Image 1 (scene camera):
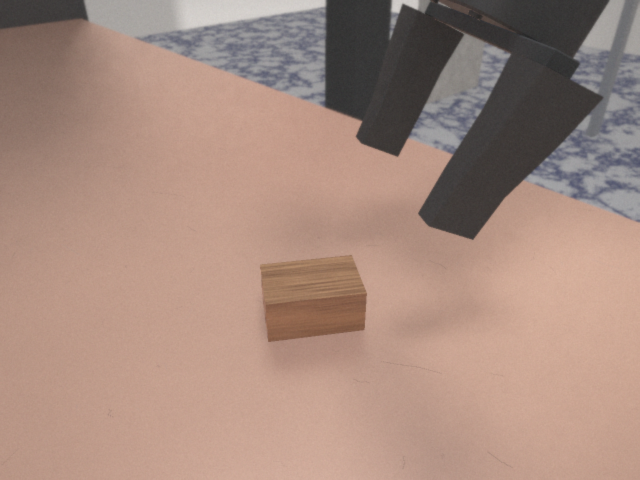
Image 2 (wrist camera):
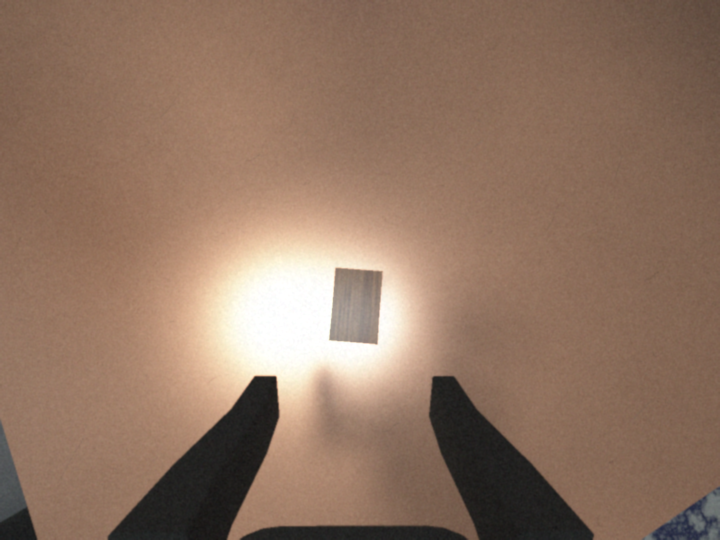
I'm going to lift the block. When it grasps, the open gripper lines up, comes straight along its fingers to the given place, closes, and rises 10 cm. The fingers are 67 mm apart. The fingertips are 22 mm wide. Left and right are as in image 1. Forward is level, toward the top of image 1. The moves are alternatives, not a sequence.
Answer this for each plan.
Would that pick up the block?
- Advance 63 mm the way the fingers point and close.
Yes.
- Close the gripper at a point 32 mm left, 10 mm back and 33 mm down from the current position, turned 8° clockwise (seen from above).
No.
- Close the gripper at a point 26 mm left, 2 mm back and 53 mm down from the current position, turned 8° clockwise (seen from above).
Yes.
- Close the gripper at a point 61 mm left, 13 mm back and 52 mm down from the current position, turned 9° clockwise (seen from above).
Yes.
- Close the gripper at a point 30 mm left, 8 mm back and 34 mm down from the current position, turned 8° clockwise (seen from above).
No.
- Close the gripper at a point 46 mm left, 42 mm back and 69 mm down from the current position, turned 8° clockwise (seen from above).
No.
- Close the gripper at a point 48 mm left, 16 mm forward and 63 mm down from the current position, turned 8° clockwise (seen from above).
No.
